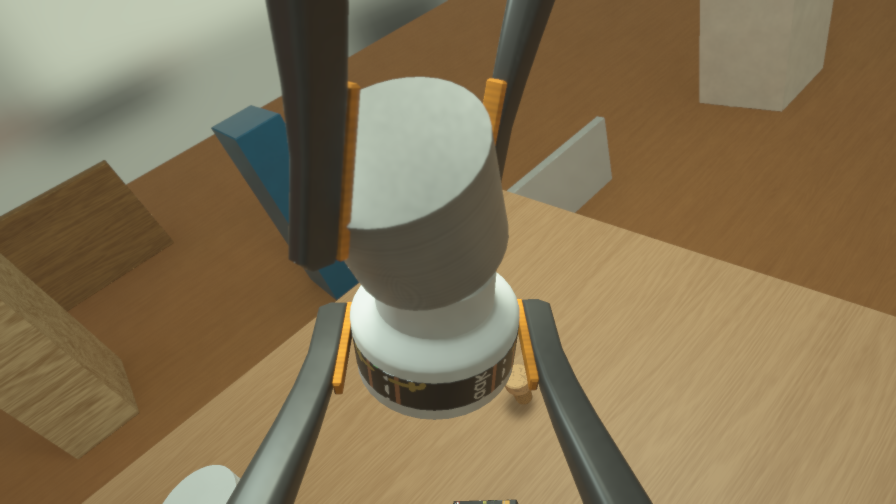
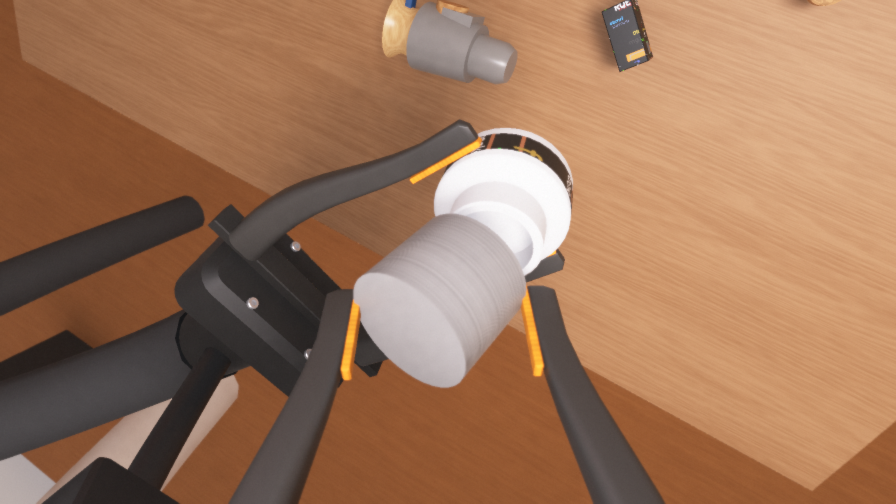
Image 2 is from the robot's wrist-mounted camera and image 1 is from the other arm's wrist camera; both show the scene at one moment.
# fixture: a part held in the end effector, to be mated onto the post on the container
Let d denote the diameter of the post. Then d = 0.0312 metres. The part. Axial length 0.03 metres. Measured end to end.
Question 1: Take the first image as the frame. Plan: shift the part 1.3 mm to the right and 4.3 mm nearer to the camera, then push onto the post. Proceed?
No. That move goes the wrong way. Tilt the part's back end 12 deg to the right and 18 deg further from the camera, pivoting on its leading end. Move the part 1.3 mm to the right and 4.3 mm further from the camera. Then slide it straight on.
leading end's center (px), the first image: (428, 238)
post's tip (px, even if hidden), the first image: (434, 259)
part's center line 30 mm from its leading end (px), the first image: (389, 145)
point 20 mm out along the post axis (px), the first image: (433, 190)
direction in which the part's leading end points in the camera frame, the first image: [0.21, 0.55, 0.81]
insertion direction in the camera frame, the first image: [0.00, 0.79, 0.61]
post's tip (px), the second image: (491, 245)
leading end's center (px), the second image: (471, 267)
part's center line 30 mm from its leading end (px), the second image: (406, 332)
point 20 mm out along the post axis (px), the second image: (478, 290)
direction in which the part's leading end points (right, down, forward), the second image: [0.59, -0.53, 0.61]
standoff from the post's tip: 9.8 mm
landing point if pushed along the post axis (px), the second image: (477, 247)
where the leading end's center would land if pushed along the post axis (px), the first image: (428, 271)
